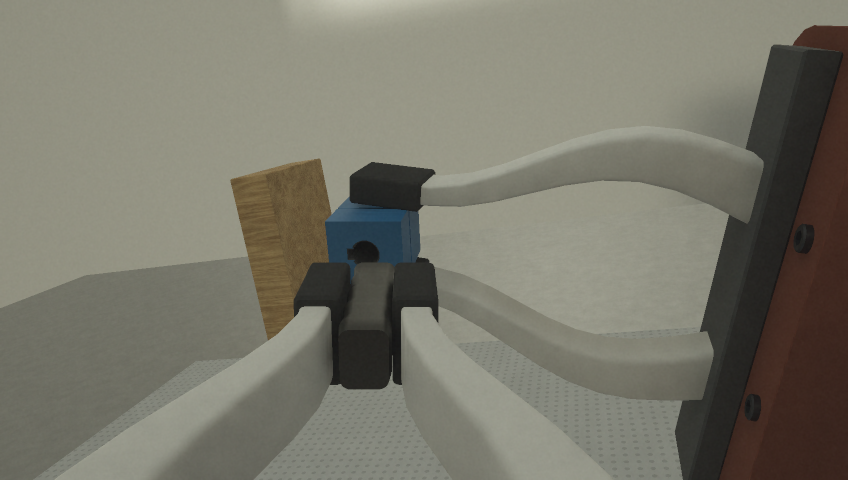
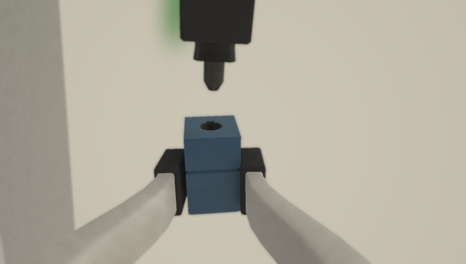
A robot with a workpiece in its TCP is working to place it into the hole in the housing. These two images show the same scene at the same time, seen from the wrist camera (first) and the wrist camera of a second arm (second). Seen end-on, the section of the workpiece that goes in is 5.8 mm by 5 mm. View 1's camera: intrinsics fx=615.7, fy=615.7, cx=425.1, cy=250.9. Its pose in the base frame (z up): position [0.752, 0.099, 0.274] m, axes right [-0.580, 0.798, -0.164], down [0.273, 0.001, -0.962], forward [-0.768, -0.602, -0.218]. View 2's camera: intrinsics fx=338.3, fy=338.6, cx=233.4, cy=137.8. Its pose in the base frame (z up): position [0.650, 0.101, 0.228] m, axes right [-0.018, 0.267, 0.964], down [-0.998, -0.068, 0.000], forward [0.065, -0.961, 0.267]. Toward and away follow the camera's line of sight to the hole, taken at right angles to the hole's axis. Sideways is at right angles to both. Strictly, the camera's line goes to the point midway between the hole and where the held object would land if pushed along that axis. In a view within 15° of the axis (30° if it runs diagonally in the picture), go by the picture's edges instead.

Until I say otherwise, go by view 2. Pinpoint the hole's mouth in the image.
x=210, y=126

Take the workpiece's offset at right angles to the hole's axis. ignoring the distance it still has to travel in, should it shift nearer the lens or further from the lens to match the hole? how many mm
further from the lens, 5 mm

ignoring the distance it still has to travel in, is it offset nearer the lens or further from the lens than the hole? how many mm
nearer the lens, 5 mm

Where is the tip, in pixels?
x=213, y=88

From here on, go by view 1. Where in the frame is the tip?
x=377, y=273

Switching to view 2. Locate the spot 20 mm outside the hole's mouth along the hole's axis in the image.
x=208, y=52

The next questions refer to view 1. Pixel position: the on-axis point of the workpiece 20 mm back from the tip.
x=371, y=313

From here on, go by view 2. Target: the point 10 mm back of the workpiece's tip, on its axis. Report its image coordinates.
x=214, y=49

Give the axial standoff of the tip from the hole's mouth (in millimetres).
12

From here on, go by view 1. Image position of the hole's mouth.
x=365, y=254

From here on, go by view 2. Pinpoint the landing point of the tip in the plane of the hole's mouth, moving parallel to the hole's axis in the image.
x=214, y=133

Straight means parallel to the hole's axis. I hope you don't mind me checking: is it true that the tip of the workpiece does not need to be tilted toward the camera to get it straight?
No

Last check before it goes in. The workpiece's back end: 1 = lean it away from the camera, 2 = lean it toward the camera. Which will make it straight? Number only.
1

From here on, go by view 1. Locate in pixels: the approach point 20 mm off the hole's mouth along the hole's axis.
x=339, y=292

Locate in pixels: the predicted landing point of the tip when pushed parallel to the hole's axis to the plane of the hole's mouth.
x=389, y=251

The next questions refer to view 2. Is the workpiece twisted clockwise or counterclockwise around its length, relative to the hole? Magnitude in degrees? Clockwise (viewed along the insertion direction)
3° clockwise

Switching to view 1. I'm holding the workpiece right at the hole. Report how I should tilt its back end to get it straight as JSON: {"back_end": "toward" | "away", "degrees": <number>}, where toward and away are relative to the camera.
{"back_end": "away", "degrees": 8}

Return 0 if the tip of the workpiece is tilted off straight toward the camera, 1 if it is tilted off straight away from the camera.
1

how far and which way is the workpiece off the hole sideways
4 mm right
